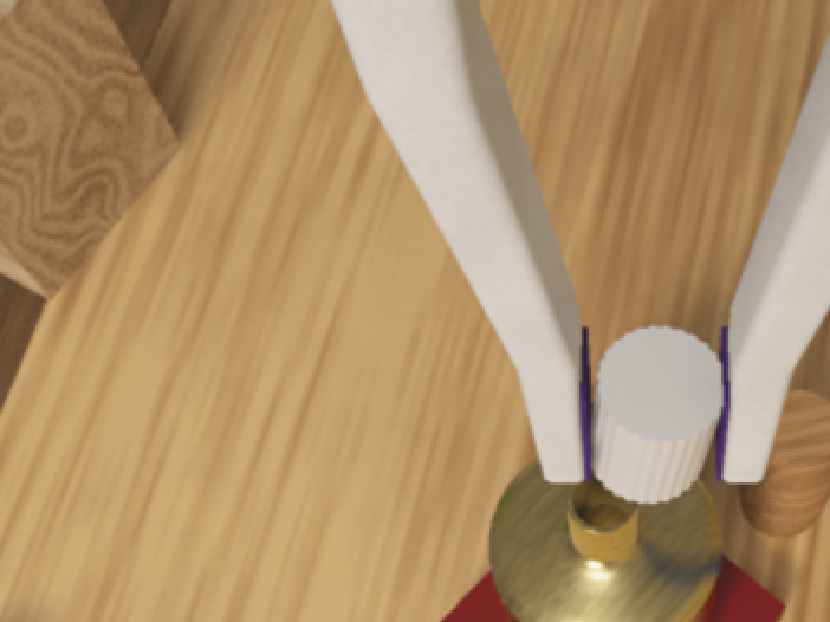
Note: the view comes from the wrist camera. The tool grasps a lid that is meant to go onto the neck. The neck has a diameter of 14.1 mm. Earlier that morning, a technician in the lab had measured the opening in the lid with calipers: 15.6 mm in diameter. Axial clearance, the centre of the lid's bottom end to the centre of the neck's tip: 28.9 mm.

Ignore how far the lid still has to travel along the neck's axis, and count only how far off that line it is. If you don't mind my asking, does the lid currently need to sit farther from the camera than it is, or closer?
farther
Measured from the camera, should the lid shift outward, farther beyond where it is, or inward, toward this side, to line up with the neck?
Outward
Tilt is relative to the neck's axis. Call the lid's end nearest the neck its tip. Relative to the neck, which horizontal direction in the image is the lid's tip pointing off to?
Left
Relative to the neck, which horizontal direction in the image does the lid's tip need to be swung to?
Right
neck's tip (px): [601, 500]
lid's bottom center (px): [646, 449]
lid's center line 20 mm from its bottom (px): [659, 395]
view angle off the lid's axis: 26 degrees
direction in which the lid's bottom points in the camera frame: [-0.09, 0.36, 0.93]
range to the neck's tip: 23.9 cm
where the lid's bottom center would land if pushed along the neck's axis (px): [645, 511]
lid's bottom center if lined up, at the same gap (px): [596, 436]
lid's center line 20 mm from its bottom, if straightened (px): [646, 396]
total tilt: 6 degrees
